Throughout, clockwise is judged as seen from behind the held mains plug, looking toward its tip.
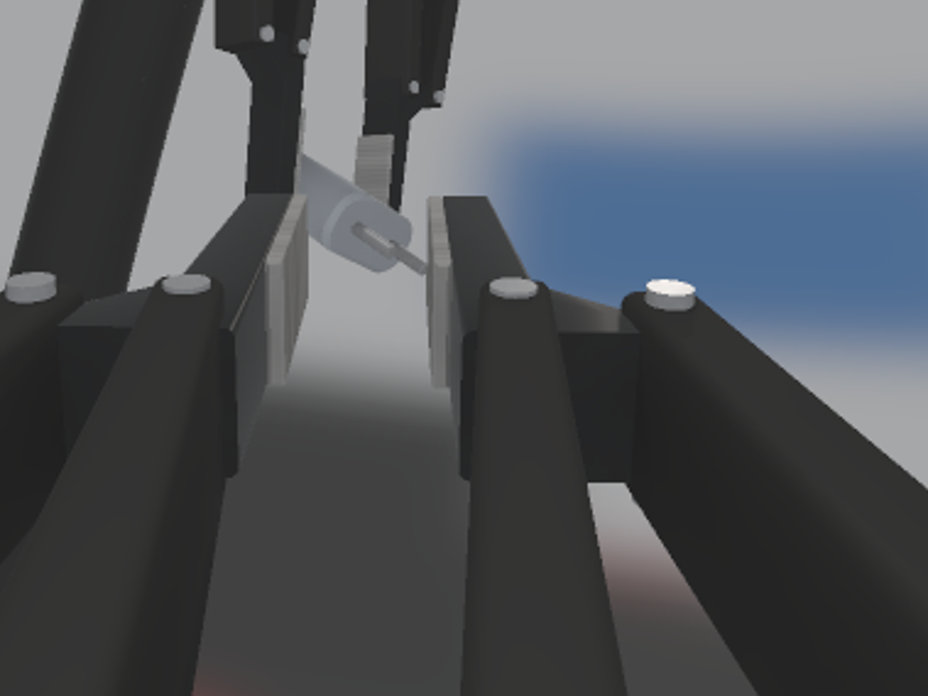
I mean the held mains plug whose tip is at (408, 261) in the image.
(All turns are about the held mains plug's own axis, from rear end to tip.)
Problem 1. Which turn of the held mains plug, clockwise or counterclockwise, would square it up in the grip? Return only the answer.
Clockwise

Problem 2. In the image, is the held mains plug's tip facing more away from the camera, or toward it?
Toward
